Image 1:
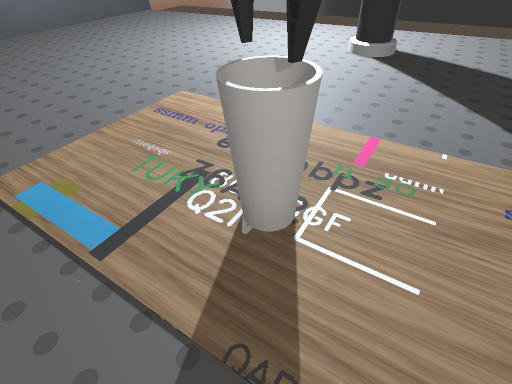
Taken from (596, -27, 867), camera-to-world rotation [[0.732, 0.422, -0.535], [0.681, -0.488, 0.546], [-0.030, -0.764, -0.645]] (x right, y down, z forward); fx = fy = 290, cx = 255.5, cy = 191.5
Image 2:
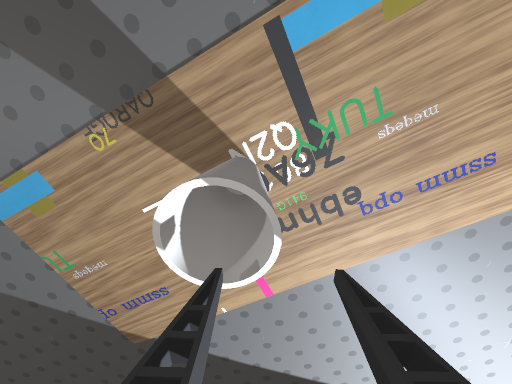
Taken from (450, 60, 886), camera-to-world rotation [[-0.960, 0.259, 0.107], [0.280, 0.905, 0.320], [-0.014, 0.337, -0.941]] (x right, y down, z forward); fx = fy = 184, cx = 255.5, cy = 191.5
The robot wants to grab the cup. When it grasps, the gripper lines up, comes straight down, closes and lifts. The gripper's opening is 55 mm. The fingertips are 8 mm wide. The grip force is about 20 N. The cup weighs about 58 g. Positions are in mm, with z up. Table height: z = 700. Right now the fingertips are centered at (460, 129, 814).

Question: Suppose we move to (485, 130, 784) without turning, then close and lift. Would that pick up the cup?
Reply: No
